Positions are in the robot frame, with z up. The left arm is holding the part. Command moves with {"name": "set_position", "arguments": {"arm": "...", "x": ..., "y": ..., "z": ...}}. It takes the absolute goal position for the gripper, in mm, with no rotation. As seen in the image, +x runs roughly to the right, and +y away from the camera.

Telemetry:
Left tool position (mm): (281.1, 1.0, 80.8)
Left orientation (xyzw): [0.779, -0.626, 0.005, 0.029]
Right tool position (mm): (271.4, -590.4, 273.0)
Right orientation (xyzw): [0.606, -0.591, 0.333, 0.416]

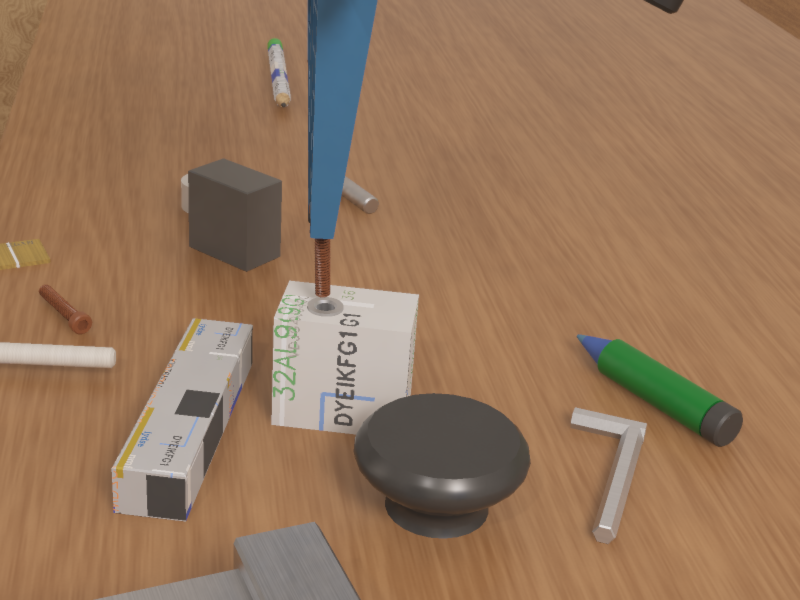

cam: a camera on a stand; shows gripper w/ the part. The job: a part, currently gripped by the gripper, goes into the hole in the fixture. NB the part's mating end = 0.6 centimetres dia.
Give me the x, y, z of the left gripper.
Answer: (281.1, 1.0, 80.8)
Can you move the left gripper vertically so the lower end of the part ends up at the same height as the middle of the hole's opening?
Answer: {"name": "set_position", "arguments": {"arm": "left", "x": 281.1, "y": 1.0, "z": 76.4}}
